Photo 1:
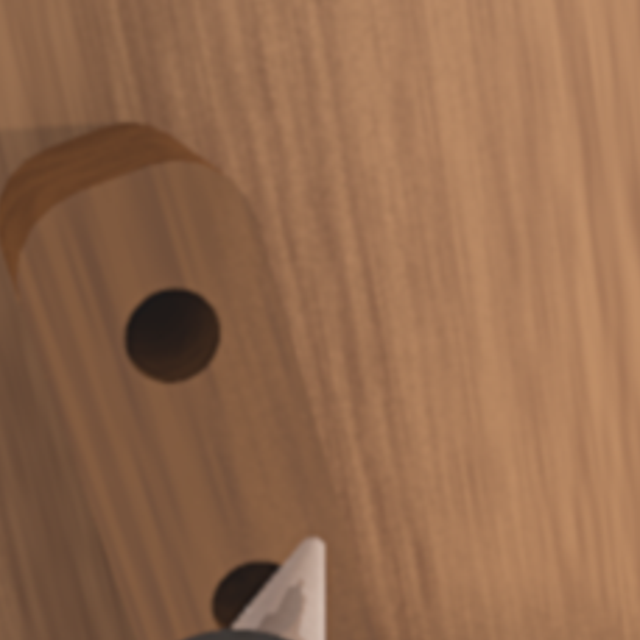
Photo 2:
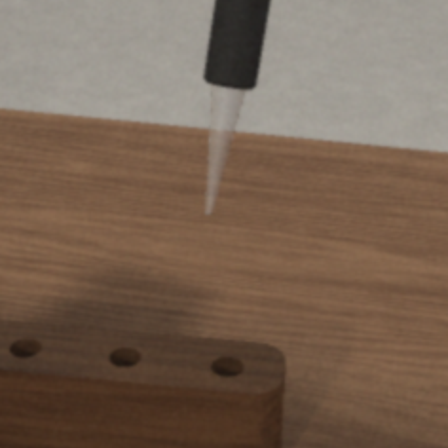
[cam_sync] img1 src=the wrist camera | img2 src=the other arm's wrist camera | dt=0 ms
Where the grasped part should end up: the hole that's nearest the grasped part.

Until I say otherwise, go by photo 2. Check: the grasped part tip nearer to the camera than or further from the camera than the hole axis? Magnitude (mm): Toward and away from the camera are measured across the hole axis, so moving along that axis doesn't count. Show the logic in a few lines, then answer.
Photo 2: tip at (208, 213), hole at (227, 366)
Photo 1: tip at (312, 549), hole at (172, 336)
Let g be the gap along the axis, d the offset away from photo 2's camera, and s the offset to the right in photo 2
s ≈ -5.6 mm
In photo 2 it looks 42.2 mm out along the axis: 0.79 g + 0.62 d + 0.01 s = 42.2
In photo 1 it looks -0.5 mm across the axis (right is positive): -0.99 d + 0.14 s = -0.5
Solving: g = 53.7 mm, d = -0.3 mm
So: Nearer, 0.3 mm

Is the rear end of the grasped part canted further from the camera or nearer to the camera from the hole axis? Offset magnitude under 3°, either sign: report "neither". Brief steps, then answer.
If it were straight, the grasped part would be seen about 60° from end-on
It's seen about 77° from end-on
Its rear end leans 77 - 60 = 17° further from the camera, so its tip points nearer to the camera
So: Further

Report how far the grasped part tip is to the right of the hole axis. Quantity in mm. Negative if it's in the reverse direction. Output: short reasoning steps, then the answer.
Tip at (208, 213), hole at (227, 366)
Gap along the axis ≈ 53.9 mm
Pushed straight in, it lands at (209, 367)
Its miss has a component of 18.3 px to the left
Scale that way ≈ 3.26 px/mm
Offset = 18.3 / 3.26 = 5.6 mm
So: -5.6

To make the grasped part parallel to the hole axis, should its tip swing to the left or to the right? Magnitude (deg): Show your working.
Tip at (208, 213)
50 mm back along its center line: (238, 28)
If it were straight, that would be at (207, 37)
The difference has a component of 30.7 px to the right
At about 3.93 px/mm, that's 30.7 / 3.93 = 7.8 mm
Its rear end leans asin(7.8 / 50) = 9° that way, so its tip points to the left
So: Right, 9°
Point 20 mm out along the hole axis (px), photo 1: (204, 382)
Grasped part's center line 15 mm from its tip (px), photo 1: (287, 616)
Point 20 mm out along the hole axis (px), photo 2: (228, 313)
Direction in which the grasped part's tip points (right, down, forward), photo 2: [-0.15, 0.94, 0.32]
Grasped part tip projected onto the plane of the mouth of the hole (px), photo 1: (197, 380)

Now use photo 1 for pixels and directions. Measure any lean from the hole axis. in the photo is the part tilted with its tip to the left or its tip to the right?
right

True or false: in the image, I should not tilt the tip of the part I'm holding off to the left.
False

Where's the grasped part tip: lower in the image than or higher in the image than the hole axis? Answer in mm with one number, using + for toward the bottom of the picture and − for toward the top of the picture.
4.8

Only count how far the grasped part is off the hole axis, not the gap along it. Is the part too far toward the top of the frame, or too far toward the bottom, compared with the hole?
Too far toward the bottom
